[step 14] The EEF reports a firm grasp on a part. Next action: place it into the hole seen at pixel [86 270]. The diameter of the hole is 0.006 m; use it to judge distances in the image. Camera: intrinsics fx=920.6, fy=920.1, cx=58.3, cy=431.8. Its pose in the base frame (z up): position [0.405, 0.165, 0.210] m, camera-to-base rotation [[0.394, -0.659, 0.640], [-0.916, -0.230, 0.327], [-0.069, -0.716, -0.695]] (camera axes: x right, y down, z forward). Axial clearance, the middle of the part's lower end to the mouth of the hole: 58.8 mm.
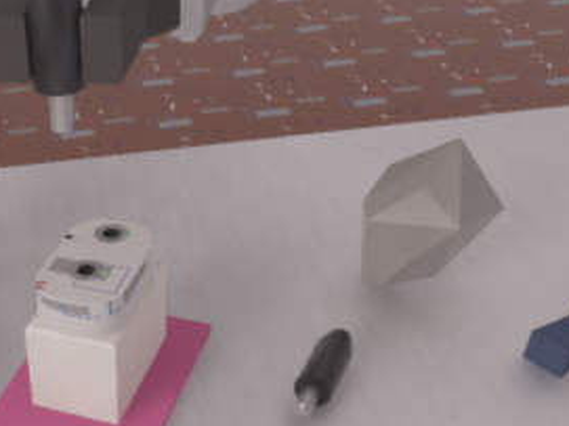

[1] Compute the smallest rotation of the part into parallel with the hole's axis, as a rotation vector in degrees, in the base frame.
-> [0, -1, 0]
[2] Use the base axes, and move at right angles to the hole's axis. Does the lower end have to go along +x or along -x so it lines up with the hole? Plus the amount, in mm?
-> 26.7 mm +x
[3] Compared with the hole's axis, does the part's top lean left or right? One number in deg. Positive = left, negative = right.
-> 0
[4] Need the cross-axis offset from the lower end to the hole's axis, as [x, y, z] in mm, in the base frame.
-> [26.7, 7.9, 0.0]
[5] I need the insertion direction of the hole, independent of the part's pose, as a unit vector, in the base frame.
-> [0.00, 0.00, -1.00]
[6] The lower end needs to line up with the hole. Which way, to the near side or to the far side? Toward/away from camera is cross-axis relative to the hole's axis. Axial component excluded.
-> Far side
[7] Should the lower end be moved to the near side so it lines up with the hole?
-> No
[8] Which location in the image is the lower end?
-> [63, 130]
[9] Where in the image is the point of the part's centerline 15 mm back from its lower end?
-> [59, 68]
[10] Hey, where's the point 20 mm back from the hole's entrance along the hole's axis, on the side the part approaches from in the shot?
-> [82, 212]
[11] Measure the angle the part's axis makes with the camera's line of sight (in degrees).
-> 65
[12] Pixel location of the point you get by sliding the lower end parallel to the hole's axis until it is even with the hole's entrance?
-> [76, 326]
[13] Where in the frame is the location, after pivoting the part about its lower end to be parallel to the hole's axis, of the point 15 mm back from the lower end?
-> [58, 68]
